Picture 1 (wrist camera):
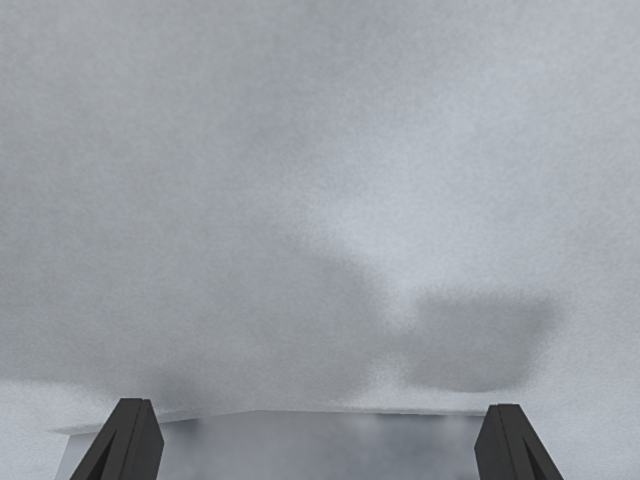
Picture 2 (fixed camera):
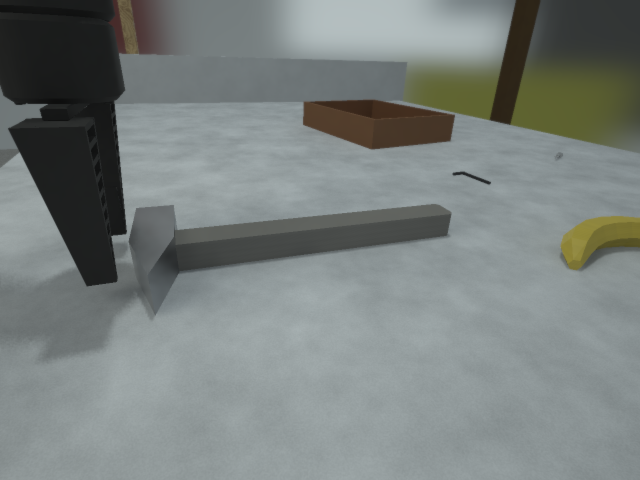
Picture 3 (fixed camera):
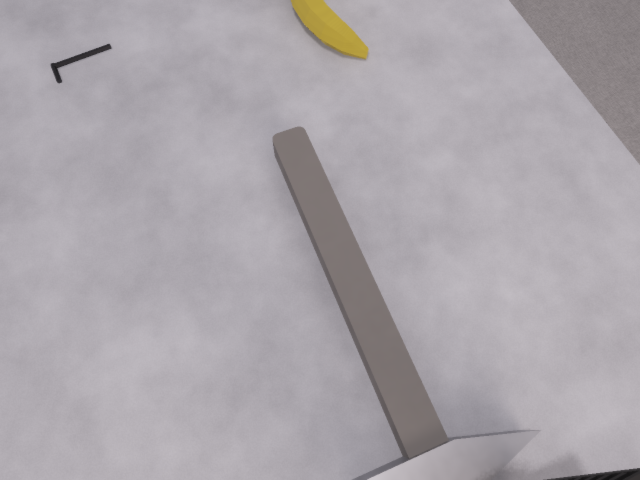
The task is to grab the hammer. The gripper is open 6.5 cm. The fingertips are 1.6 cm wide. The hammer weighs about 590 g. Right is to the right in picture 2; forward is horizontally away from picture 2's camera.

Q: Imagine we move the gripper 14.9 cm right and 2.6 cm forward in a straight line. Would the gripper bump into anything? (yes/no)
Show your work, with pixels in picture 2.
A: Path of the gripper's tip: (109, 255) to (325, 244)
Height above the table: 1.2 cm to 1.2 cm
After 0.9 cm, a finger hits the hammer at (135, 215).
Answer: yes
